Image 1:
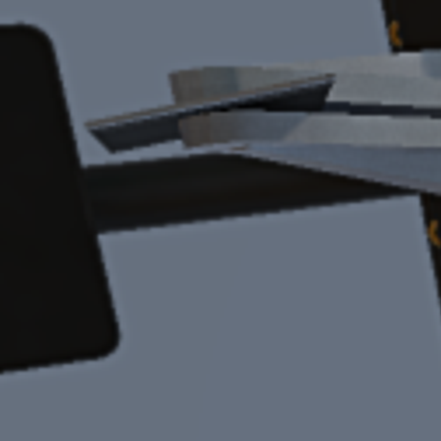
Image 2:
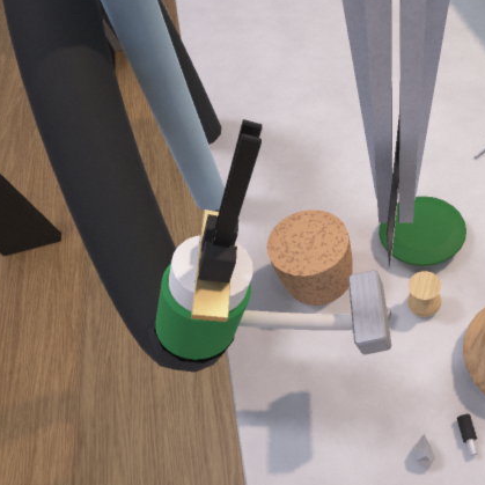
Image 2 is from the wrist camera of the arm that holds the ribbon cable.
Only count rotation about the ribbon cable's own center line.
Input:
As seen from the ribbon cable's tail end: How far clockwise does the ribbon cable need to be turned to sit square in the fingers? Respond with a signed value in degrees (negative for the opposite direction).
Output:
-6
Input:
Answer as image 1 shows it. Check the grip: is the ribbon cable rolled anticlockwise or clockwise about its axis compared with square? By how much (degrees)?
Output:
anticlockwise, 6 degrees
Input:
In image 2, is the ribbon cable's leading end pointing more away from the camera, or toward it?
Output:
away
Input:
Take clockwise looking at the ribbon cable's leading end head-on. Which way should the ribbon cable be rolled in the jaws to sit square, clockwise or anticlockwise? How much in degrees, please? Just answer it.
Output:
clockwise, 6 degrees
